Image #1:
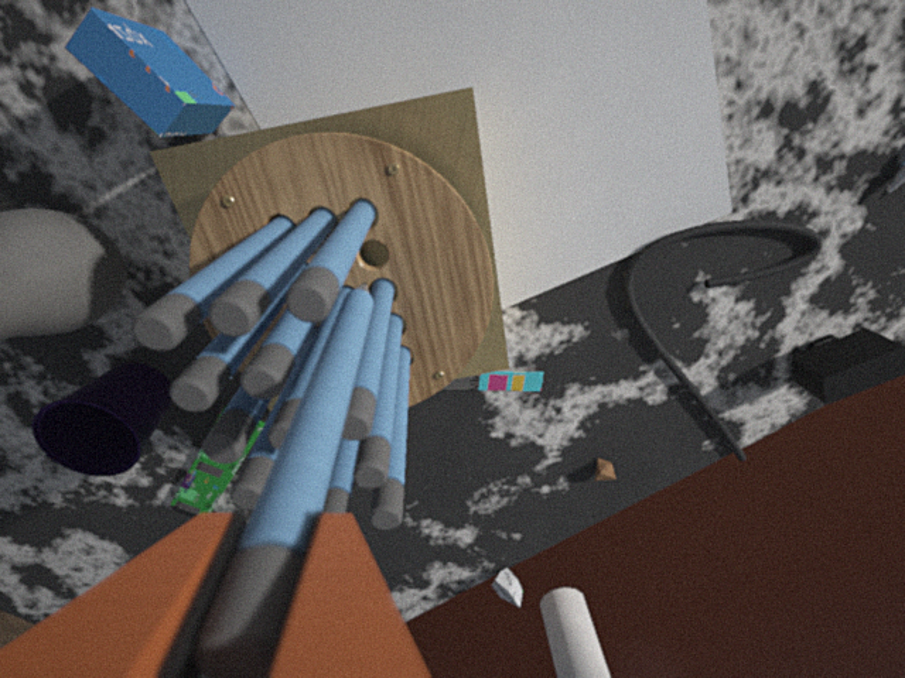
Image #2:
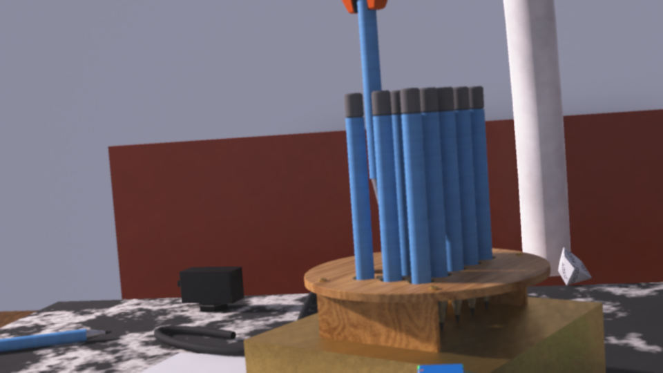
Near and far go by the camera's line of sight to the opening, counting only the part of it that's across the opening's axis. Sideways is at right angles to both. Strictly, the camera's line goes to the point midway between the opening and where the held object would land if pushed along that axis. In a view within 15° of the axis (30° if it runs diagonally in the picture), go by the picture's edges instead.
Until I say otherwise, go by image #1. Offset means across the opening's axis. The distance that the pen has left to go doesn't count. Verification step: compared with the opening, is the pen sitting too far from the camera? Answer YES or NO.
YES
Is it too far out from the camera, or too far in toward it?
Too far out from the camera, 1.4 mm.
